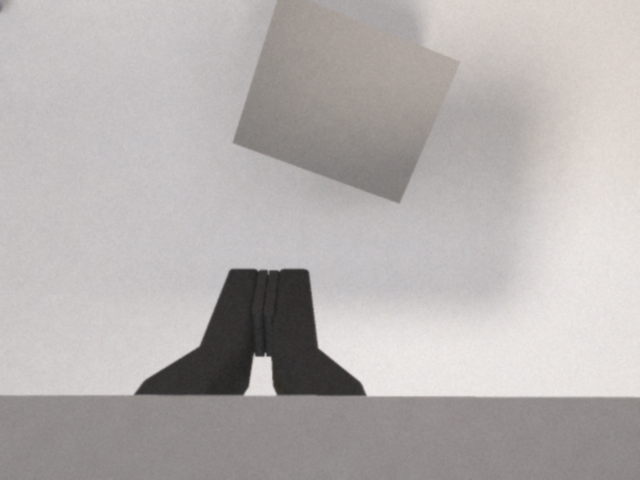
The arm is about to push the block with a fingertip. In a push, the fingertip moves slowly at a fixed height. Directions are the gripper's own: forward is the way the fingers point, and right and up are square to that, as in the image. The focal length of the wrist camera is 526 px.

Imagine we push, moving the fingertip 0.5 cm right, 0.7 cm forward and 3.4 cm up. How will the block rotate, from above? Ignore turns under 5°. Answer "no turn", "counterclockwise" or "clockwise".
clockwise

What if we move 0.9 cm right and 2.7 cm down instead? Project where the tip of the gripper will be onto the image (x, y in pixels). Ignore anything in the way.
[312, 377]

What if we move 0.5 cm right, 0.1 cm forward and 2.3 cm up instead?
[290, 196]

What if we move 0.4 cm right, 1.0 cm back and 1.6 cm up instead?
[285, 250]

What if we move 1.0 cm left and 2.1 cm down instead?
[231, 360]

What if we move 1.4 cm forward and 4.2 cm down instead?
[279, 379]
